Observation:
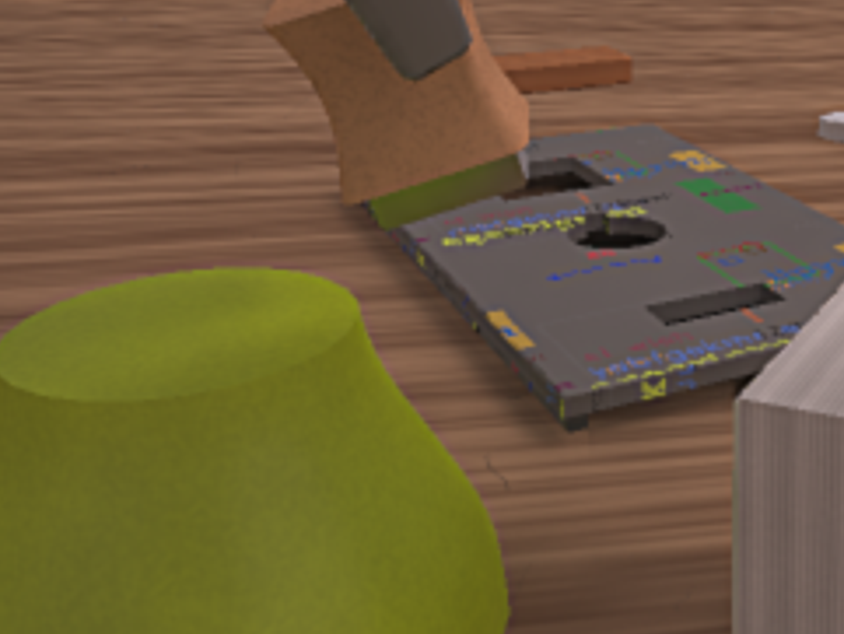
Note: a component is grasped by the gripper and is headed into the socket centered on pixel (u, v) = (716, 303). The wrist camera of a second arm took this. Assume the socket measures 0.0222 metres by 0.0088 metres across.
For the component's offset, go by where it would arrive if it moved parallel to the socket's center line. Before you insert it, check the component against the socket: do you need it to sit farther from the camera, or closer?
Farther

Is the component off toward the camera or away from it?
toward

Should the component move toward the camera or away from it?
away

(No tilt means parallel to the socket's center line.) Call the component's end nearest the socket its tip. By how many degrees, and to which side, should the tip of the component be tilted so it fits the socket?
17.0° to the left

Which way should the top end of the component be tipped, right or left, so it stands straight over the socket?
It should be tipped right.

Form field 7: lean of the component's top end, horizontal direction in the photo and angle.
Left, 17.0°

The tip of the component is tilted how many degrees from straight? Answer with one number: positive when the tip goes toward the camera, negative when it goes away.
-8.9°

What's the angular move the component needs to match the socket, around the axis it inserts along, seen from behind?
21.7 degrees counterclockwise

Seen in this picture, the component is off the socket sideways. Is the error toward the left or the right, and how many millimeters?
Toward the left, 39 mm

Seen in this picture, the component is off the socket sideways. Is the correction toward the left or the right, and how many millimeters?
Toward the right, 39 mm

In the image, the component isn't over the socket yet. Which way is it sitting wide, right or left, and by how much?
Left, 39 mm
